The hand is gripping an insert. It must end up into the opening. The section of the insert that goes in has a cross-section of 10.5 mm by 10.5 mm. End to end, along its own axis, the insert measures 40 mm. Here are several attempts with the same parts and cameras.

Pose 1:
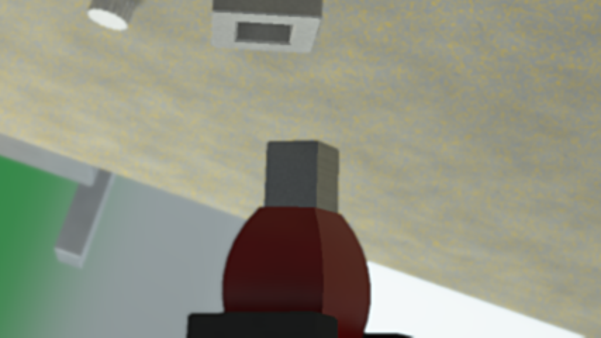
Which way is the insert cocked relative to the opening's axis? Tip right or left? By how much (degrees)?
0°
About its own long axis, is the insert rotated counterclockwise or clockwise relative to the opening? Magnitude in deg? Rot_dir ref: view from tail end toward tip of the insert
29° counterclockwise

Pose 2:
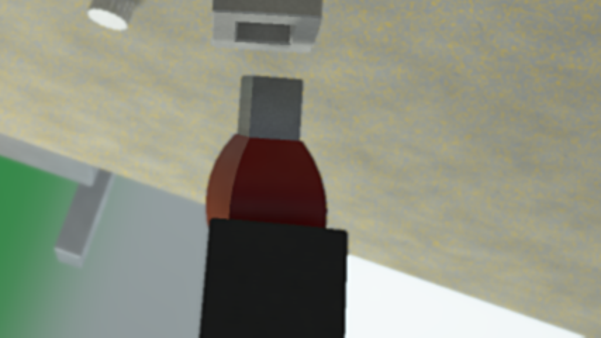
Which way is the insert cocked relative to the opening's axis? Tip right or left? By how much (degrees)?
1° right
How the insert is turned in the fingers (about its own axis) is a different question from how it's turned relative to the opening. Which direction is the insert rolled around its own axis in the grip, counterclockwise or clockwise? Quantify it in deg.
12° clockwise
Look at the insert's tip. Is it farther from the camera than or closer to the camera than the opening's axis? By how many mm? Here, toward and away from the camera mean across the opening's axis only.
6.5 mm farther
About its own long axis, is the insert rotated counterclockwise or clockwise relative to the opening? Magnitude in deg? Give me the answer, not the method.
12° clockwise
